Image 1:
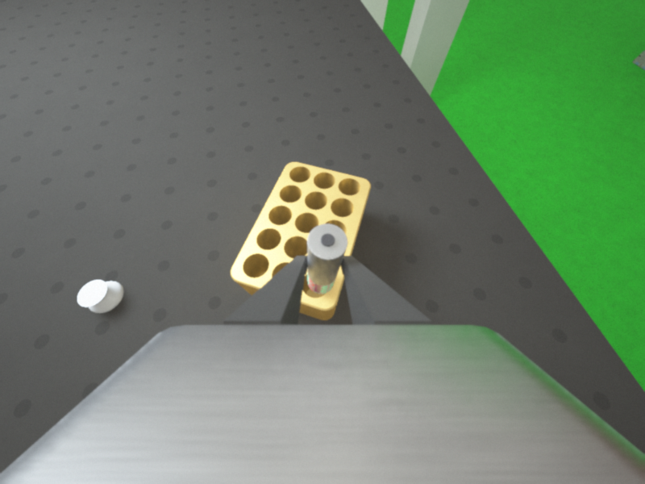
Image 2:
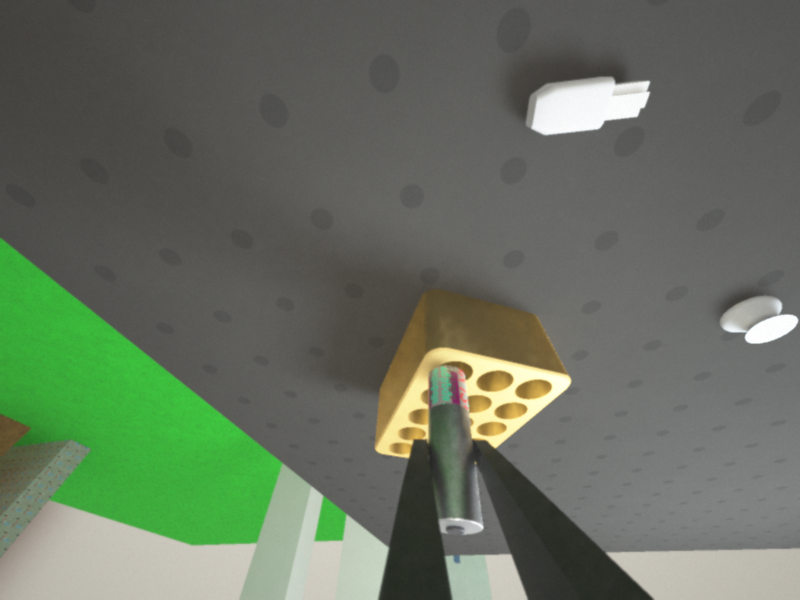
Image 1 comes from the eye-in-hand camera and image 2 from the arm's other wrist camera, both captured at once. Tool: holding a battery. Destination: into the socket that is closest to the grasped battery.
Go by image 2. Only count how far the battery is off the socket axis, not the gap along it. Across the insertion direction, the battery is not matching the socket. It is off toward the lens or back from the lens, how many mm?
Back from the lens, 2 mm.
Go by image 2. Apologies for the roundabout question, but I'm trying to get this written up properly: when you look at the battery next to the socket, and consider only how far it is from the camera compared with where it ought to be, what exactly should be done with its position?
Move it closer to the camera
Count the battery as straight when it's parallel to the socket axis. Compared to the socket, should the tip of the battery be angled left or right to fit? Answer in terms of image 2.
Left.
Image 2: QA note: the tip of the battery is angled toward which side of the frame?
Right
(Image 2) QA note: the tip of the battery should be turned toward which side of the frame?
Left
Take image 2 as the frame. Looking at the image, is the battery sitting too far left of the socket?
Yes
